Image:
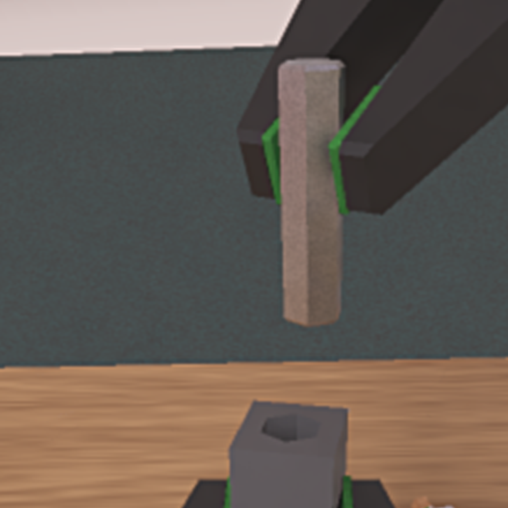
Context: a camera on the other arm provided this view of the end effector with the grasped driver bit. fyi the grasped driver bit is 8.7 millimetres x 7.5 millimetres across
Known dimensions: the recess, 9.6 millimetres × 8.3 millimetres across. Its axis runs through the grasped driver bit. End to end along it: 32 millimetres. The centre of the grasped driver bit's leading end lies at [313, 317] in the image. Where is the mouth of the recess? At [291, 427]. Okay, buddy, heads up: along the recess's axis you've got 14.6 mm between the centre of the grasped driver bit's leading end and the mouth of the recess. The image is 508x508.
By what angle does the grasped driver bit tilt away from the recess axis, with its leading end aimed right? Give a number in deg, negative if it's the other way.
1
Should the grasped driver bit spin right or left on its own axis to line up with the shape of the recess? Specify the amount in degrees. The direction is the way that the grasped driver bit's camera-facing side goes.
right, 1°
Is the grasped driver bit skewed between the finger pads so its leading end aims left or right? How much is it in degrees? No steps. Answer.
right, 1°
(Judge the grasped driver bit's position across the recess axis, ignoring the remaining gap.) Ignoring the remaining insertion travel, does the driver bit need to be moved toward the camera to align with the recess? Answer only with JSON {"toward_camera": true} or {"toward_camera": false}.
{"toward_camera": true}
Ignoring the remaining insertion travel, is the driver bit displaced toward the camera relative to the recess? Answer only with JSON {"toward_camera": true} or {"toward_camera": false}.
{"toward_camera": false}
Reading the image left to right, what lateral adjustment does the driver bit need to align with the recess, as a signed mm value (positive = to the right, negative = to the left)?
-3.0 mm
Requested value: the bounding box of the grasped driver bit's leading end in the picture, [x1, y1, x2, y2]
[289, 308, 336, 326]
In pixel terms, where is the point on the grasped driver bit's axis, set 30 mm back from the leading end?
[311, 84]
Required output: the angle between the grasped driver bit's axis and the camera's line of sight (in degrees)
70°
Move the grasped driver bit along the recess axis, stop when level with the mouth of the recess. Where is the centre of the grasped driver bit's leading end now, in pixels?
[311, 410]
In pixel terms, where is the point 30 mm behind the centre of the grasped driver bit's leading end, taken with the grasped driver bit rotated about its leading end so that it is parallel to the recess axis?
[316, 83]
